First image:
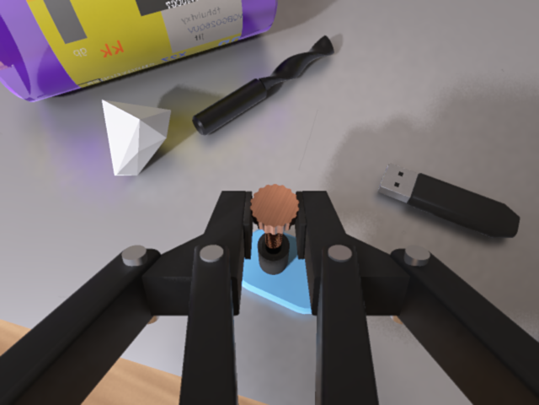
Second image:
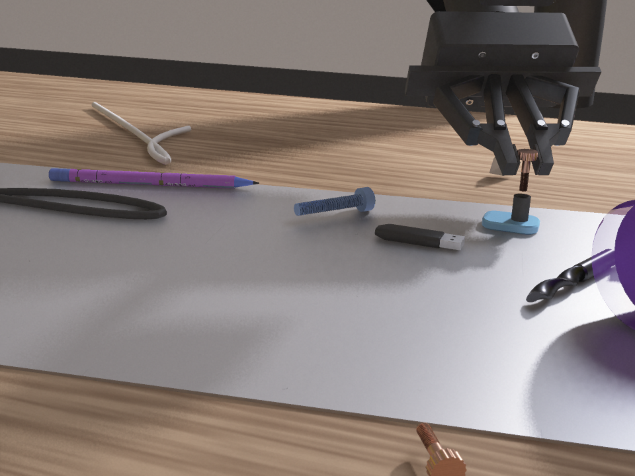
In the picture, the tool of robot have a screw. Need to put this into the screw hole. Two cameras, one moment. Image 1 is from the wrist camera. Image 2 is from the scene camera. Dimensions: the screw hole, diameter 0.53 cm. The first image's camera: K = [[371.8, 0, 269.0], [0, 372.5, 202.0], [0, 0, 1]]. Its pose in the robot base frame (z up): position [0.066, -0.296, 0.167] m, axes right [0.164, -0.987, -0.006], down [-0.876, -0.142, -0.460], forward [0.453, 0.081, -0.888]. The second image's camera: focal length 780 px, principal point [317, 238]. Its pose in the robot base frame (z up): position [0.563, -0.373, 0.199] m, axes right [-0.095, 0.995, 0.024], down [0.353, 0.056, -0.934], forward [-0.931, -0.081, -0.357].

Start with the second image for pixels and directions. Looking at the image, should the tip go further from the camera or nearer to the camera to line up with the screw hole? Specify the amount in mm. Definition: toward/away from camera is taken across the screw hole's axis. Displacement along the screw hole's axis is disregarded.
0.0 mm
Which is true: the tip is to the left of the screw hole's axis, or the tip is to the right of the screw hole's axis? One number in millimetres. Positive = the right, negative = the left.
0.0
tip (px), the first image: [273, 241]
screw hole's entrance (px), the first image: [273, 245]
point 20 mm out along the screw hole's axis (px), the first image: [273, 218]
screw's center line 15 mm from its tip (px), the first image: [274, 220]
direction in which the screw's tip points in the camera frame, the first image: [0.00, 0.46, 0.89]
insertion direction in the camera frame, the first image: [0.01, 0.46, 0.89]
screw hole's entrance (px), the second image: [522, 196]
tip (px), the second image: [523, 190]
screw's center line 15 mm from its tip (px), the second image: [525, 166]
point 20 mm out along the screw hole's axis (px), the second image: [526, 163]
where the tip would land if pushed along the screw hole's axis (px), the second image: [522, 196]
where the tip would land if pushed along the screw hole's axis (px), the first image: [273, 245]
